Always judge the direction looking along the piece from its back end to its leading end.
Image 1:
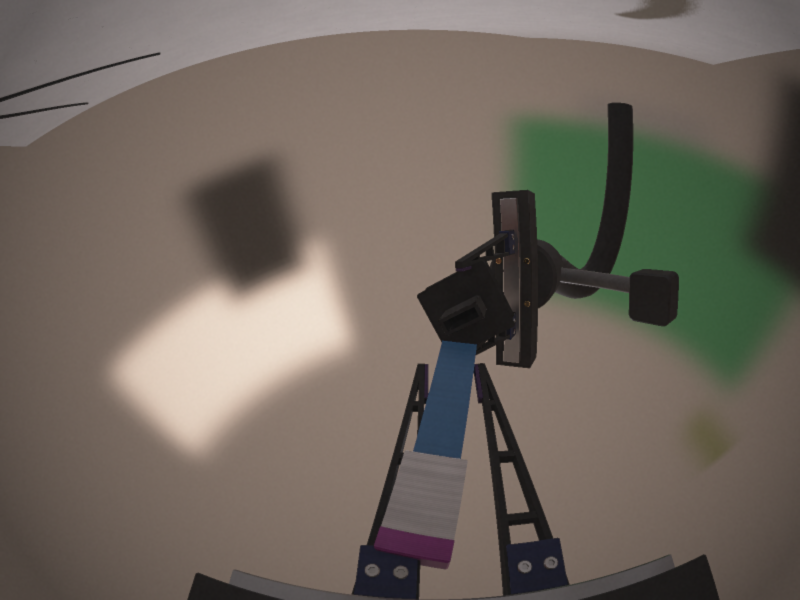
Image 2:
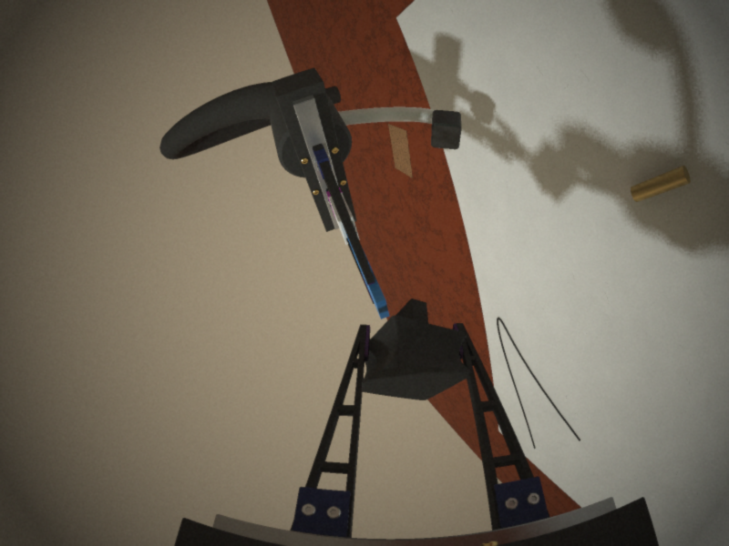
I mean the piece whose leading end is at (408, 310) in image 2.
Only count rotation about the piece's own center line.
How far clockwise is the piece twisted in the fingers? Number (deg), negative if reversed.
26
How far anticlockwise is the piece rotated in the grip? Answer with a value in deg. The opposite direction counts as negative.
-26
